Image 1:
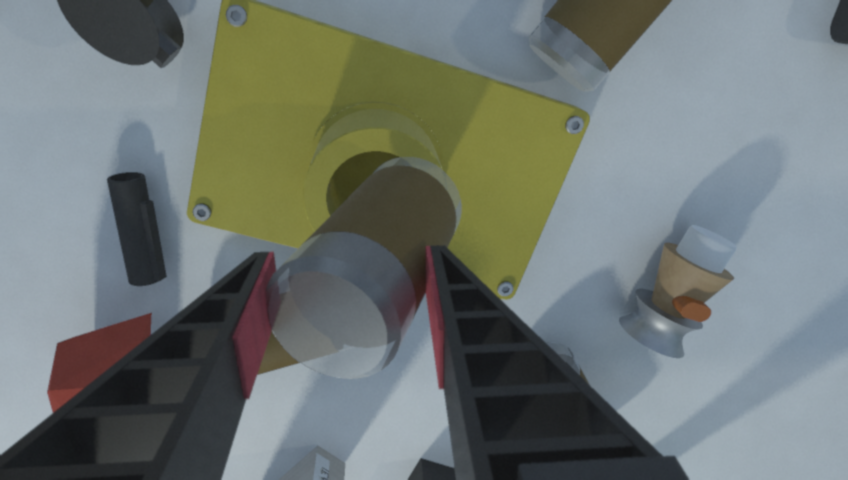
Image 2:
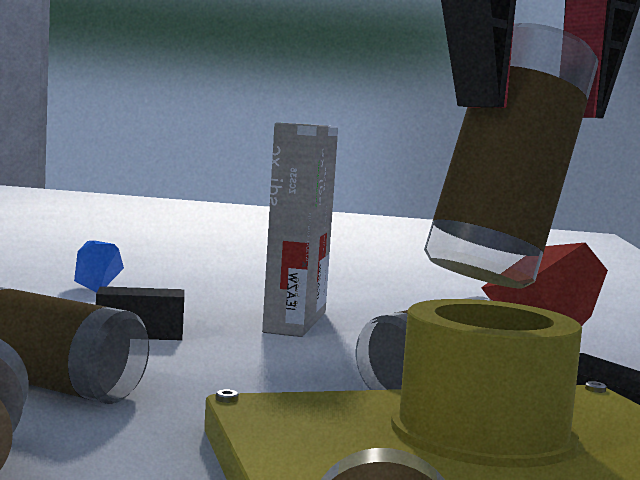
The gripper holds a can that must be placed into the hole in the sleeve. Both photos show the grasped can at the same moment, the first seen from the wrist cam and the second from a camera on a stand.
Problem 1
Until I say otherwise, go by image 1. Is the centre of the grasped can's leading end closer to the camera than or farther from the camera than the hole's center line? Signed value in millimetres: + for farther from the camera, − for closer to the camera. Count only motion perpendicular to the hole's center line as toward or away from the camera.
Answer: -2.7
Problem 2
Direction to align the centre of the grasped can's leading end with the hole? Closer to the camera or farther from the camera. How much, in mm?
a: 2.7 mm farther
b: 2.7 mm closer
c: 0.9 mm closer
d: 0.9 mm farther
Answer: a
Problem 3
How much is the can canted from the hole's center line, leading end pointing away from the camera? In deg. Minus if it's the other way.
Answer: -2
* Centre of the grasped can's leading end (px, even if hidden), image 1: (414, 202)
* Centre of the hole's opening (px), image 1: (376, 199)
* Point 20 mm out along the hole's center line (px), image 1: (376, 224)
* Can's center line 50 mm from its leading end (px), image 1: (347, 297)
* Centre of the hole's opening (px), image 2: (493, 316)
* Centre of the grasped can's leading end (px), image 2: (476, 273)
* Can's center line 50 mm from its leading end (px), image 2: (533, 82)
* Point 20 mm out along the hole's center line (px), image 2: (500, 238)
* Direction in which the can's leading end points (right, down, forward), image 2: [-0.30, 0.95, -0.11]
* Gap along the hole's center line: 12.1 mm
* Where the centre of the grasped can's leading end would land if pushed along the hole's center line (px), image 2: (471, 322)
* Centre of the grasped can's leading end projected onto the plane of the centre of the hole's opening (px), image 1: (411, 188)
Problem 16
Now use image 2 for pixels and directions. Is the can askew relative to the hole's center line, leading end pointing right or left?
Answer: Left
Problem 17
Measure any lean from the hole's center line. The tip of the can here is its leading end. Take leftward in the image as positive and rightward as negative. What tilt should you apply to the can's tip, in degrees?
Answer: -11°
